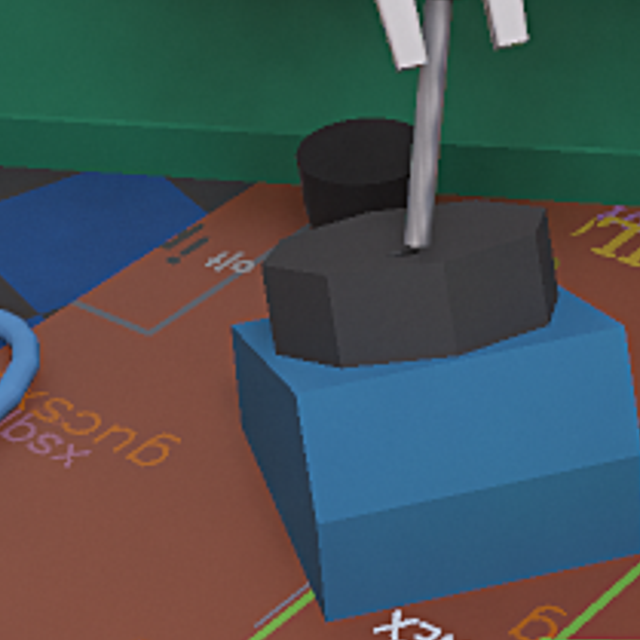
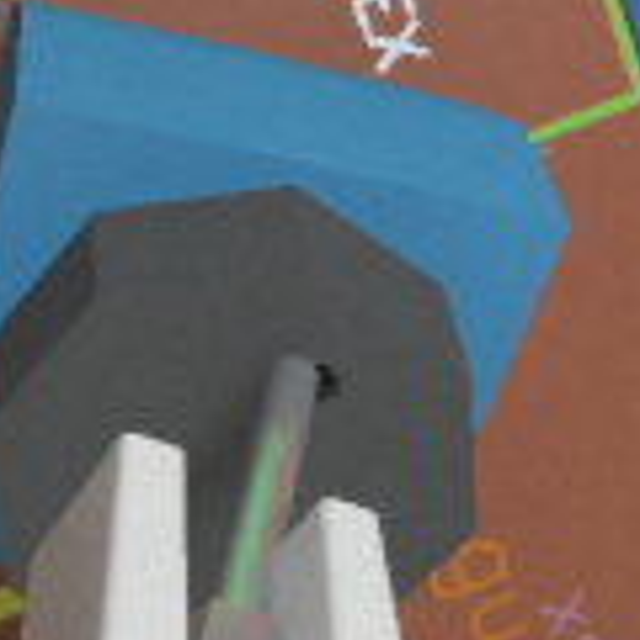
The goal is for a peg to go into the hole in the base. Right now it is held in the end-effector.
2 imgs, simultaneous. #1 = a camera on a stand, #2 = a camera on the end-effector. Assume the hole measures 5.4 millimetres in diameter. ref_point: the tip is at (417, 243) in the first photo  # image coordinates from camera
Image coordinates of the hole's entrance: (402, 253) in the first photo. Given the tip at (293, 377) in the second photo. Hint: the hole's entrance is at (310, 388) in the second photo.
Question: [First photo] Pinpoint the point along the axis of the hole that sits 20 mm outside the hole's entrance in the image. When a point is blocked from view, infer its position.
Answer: (386, 151)

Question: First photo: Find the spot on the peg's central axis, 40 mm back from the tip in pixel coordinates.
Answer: (435, 35)

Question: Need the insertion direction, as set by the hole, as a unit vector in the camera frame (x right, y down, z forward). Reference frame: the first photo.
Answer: [0.16, 0.97, 0.17]

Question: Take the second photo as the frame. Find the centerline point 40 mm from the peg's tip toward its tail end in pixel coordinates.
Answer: (242, 596)

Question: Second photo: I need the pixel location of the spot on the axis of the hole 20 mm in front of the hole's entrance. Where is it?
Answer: (332, 505)

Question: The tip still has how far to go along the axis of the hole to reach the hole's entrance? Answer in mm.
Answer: 2 mm

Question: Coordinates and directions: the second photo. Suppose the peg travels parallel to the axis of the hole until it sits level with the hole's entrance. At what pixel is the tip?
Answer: (291, 368)

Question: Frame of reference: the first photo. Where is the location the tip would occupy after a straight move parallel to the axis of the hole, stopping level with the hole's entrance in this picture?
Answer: (418, 252)

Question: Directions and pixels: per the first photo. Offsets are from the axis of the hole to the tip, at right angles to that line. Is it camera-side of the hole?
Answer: Yes.

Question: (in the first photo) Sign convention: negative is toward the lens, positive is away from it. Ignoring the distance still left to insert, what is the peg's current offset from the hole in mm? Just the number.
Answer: -1

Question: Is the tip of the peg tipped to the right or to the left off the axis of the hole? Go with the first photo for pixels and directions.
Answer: Left

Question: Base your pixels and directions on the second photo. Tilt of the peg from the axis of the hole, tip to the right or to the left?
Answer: Right

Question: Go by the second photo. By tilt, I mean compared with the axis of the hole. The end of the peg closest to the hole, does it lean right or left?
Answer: It leans right.
